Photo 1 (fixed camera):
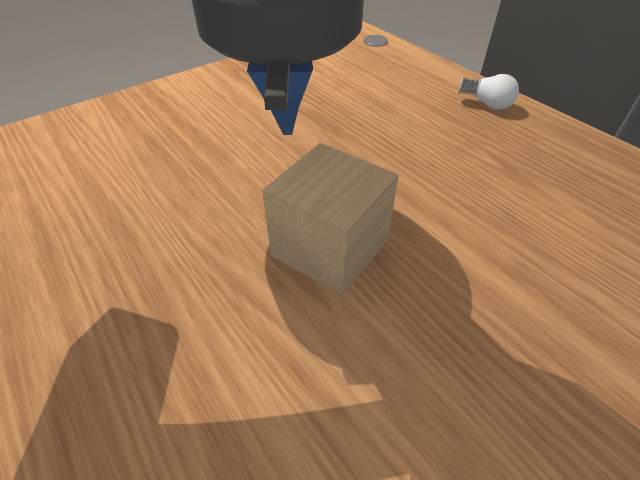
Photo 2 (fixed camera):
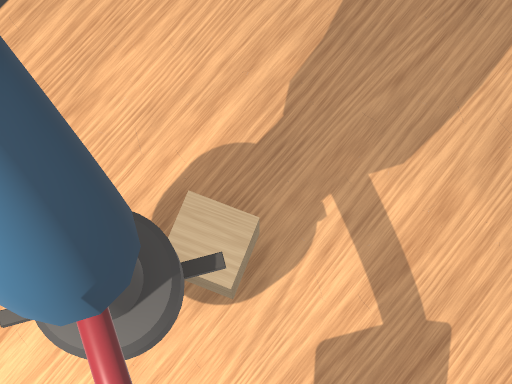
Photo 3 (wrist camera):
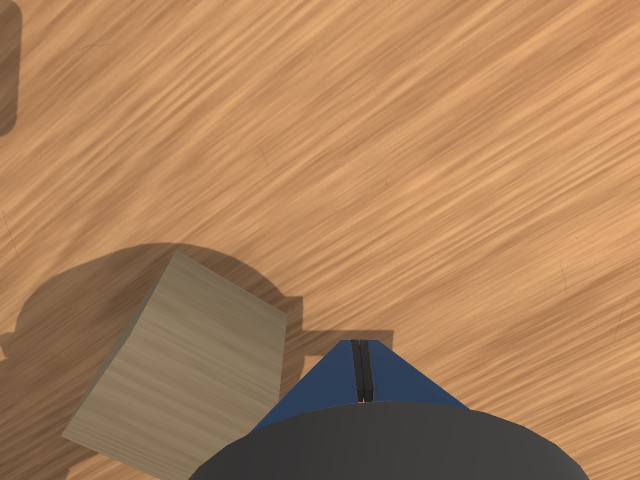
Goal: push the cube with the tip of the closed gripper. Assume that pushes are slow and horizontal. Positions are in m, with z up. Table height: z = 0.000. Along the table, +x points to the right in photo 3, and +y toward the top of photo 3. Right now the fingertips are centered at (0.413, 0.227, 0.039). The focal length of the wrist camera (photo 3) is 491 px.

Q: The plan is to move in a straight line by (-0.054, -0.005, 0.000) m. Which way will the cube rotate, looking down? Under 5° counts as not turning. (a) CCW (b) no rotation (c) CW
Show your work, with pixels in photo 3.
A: The push goes from (358, 345) to (170, 358).
In photo 3, it goes mostly left.
The center of mass is at (186, 368). Projected to the push's height, it's at (173, 404).
The push's line passes above the center of mass.
Pushing left, above the center of mass, turns it counterclockwise.
Answer: a

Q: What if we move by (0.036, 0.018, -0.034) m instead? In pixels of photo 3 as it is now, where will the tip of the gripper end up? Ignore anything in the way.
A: (463, 233)

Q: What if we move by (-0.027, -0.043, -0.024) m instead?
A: (274, 396)

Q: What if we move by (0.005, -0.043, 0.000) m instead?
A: (368, 450)

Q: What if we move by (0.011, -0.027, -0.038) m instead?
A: (378, 336)

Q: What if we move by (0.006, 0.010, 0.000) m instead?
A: (381, 316)

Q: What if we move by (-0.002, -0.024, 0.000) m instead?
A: (347, 408)
